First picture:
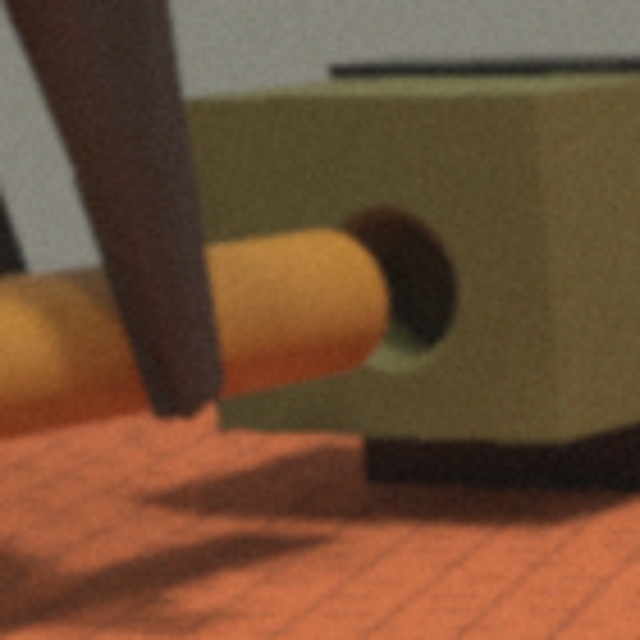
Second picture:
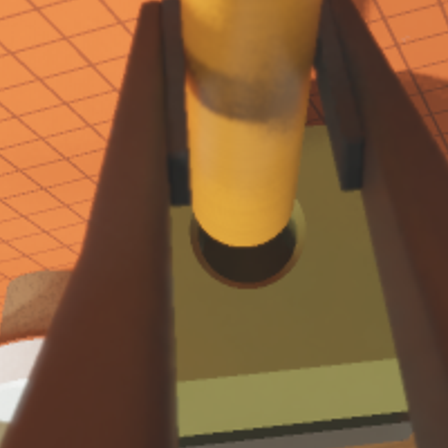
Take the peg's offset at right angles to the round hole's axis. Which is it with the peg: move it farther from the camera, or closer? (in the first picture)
Move it farther from the camera, 1.0 mm.

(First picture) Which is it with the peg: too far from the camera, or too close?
Too close to the camera, 1.0 mm.
